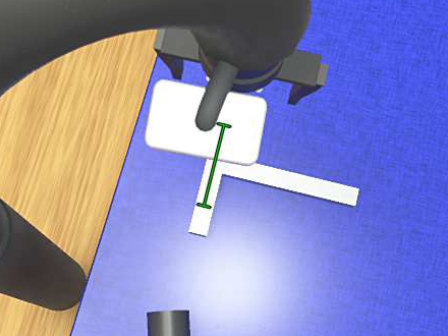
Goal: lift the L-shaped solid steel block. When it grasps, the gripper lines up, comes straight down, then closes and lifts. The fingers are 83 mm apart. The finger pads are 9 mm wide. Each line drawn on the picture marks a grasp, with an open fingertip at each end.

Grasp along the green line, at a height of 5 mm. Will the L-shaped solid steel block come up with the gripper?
No
